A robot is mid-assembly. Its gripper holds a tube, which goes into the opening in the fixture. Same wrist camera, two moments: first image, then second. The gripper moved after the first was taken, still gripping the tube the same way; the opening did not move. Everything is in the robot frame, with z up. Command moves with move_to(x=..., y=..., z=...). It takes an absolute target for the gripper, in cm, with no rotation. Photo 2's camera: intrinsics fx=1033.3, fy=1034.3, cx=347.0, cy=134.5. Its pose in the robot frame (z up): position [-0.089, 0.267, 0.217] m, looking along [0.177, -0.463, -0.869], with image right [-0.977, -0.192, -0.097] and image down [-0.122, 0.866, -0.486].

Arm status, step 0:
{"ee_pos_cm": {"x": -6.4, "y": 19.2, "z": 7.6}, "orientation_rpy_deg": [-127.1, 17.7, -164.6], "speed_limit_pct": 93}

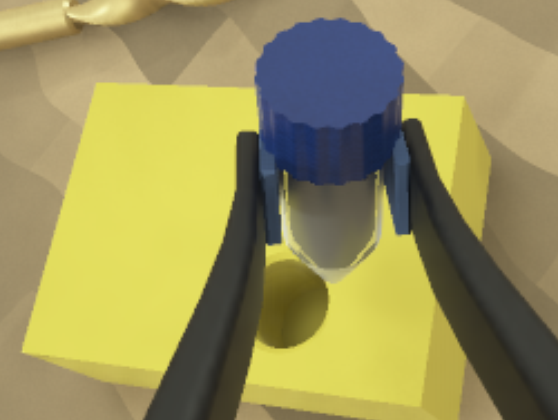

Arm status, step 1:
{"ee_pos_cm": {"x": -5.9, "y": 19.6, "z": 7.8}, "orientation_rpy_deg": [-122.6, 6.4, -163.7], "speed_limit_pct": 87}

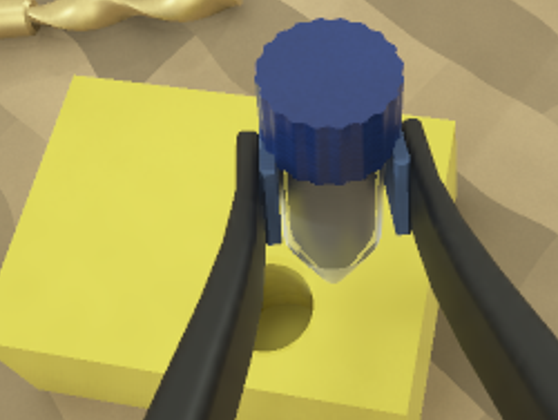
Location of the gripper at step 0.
{"x": -6.4, "y": 19.2, "z": 7.6}
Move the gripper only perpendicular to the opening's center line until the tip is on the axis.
move_to(x=-4.5, y=19.9, z=7.8)
